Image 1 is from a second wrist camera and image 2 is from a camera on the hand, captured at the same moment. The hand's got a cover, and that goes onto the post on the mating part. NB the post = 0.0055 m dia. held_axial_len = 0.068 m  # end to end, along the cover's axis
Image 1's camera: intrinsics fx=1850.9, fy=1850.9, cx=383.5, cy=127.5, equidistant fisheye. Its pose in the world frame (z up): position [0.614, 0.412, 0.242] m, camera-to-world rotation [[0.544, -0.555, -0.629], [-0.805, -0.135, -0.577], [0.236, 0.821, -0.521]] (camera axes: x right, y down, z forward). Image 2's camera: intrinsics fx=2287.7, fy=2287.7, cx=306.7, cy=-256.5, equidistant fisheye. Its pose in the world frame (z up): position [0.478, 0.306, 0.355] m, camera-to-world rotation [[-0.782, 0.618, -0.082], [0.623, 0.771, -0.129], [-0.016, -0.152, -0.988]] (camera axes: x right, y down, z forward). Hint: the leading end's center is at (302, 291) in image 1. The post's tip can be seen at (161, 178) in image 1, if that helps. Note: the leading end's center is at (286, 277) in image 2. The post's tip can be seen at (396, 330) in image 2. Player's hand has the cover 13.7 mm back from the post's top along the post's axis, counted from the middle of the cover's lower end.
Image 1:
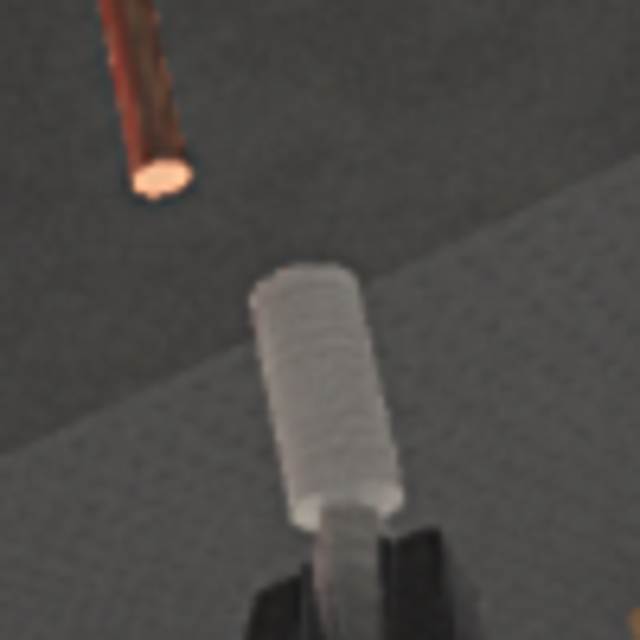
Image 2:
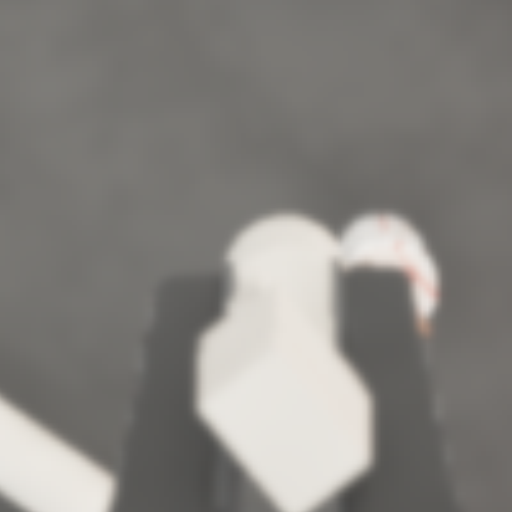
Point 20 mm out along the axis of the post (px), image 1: (200, 360)
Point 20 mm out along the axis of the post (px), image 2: (401, 355)
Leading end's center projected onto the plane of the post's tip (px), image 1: (273, 170)
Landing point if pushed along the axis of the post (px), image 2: (289, 265)
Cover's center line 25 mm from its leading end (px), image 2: (285, 320)

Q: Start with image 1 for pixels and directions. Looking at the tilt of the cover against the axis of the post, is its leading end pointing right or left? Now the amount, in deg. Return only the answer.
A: Right, 2°

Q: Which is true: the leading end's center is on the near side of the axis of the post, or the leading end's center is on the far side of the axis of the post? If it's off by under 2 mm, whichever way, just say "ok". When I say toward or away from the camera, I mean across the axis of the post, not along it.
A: Far side

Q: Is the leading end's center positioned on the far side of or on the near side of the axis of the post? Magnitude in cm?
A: Far side, 0.3 cm
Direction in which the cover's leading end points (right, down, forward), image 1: [-0.20, -0.81, 0.56]
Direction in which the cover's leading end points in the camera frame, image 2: [-0.01, 0.10, 0.99]
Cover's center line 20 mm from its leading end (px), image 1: (342, 480)

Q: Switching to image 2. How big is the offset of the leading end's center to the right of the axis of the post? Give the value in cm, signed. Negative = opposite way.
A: -1.0
